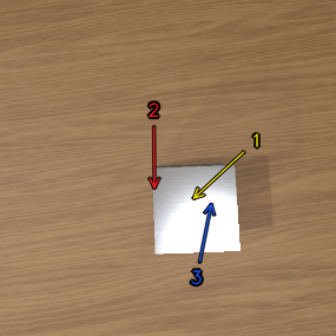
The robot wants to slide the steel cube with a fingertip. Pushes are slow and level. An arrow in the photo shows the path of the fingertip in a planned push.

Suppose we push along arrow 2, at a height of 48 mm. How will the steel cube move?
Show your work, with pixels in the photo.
The push goes from (153, 126) to (154, 187).
In the photo, it goes mostly down.
The center of mass is at (191, 203). Projected to the push's height, it's at (194, 207).
The push's line passes left of the center of mass.
Pushing down, left of the center of mass, turns it counterclockwise.
Answer: It slides, and turns counterclockwise by about 20° (seen from above).
